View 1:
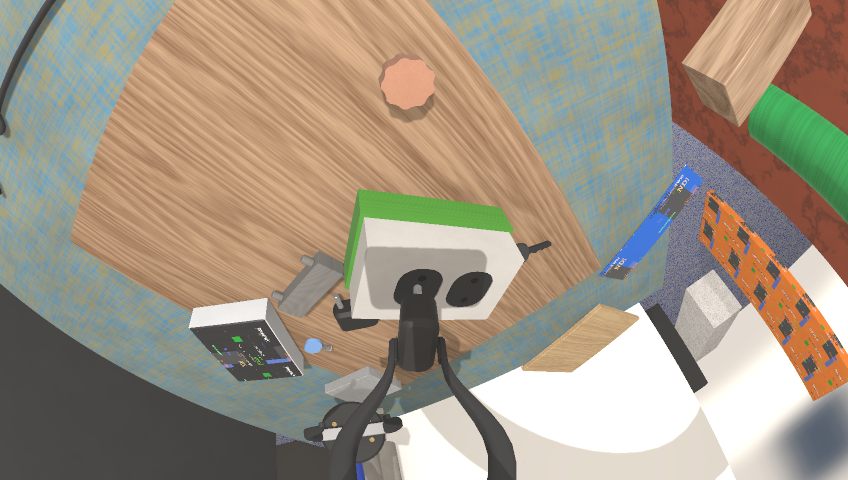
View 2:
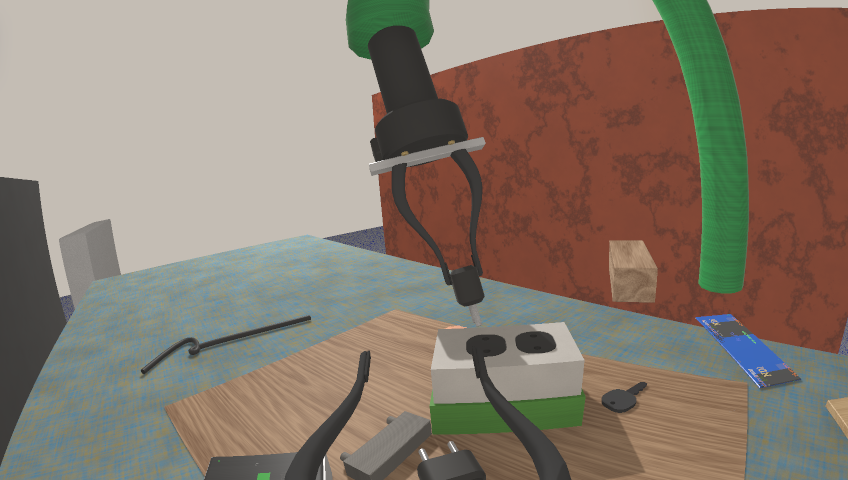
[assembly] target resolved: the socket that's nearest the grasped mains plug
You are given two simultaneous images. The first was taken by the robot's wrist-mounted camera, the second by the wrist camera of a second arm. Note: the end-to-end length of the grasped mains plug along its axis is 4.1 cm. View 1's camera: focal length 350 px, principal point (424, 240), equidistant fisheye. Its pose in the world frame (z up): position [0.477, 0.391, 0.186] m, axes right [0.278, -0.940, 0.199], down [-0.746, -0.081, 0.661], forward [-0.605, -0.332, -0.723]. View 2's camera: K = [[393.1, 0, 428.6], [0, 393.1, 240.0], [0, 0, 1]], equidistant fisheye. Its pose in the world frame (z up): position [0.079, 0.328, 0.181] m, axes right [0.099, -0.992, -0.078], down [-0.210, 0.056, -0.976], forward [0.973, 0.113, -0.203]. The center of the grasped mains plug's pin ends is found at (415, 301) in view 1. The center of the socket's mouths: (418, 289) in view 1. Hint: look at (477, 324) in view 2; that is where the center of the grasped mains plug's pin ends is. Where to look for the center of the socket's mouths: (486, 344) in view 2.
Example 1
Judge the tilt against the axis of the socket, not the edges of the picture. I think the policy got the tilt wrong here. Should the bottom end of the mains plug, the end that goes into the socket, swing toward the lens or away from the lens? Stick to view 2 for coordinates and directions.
away

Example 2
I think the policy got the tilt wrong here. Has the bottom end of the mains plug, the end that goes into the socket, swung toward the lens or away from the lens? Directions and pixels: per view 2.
toward

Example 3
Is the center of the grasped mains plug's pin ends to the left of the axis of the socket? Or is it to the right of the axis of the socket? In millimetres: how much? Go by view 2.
5.5 mm left

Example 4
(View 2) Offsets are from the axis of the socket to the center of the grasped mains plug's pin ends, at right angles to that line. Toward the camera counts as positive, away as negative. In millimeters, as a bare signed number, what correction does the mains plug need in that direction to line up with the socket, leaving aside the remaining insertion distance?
5.0

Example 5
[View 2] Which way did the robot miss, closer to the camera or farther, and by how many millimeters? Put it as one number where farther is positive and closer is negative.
+5.0 mm

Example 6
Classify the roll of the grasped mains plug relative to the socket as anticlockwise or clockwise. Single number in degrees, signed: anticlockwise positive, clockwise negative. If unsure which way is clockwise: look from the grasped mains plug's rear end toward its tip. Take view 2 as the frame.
8

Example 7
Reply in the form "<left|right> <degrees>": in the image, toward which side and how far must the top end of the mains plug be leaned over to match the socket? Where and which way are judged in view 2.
right 14

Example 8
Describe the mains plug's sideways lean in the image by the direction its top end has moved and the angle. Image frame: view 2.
Left, 14°

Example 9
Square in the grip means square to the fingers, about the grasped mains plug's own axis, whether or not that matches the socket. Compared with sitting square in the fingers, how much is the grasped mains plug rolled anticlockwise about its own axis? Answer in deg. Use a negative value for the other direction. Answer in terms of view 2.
-7
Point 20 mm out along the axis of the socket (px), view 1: (424, 315)
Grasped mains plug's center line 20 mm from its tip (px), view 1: (416, 323)
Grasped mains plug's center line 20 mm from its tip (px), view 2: (469, 296)
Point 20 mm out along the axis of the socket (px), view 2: (485, 318)
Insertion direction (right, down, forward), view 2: [0.08, 0.98, 0.20]
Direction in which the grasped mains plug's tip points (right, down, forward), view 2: [0.28, 0.96, -0.09]
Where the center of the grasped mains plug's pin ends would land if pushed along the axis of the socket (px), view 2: (478, 341)
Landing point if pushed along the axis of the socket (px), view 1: (411, 283)

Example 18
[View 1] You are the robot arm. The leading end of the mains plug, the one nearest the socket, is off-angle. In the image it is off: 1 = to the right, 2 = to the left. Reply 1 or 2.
1

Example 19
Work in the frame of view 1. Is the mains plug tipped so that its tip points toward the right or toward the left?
Its tip points toward the right.

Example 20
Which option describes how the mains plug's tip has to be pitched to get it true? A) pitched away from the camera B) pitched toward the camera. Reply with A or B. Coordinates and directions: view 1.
B

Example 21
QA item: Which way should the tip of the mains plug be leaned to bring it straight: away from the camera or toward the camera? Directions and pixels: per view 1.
The tip should be leaned 19° toward the camera.
